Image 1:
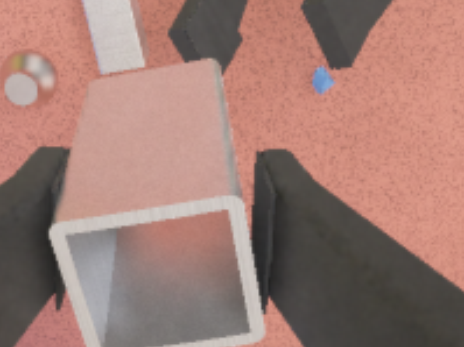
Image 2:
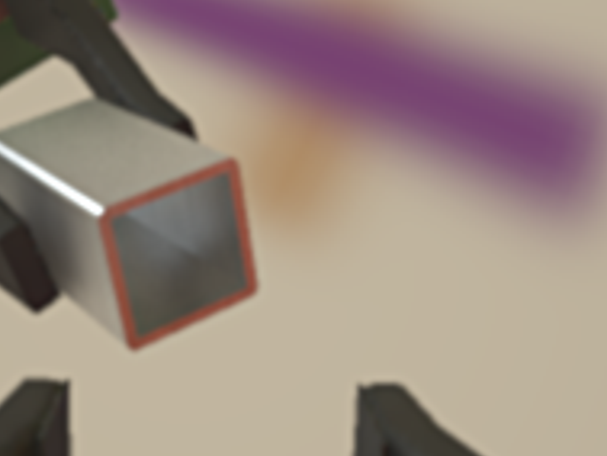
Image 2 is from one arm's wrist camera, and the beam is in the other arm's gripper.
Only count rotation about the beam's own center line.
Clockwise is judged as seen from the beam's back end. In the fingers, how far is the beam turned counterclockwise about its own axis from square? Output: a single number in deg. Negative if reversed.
12
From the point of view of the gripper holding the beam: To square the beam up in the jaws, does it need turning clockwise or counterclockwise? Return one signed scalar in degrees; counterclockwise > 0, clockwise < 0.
-12
